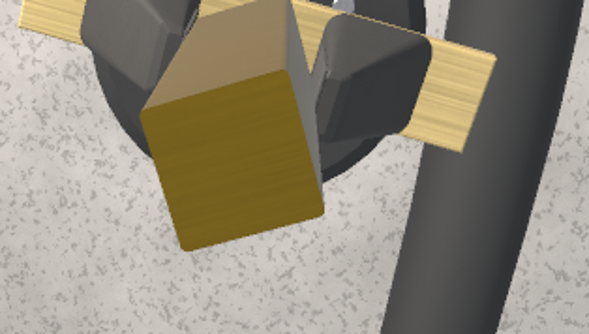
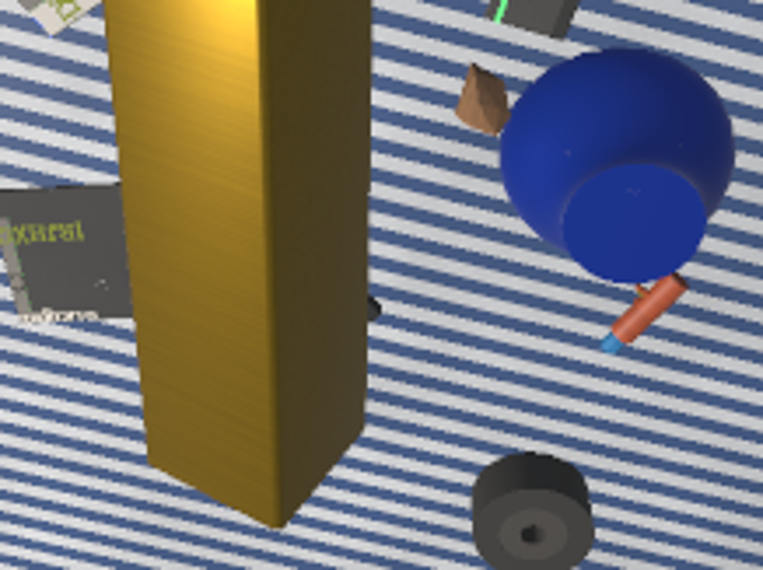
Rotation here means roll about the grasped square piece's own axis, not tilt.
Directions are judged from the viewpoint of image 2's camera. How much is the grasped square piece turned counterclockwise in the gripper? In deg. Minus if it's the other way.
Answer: -32
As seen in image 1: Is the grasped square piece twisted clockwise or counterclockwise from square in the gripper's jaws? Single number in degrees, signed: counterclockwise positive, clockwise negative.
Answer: +32
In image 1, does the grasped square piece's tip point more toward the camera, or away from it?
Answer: Toward
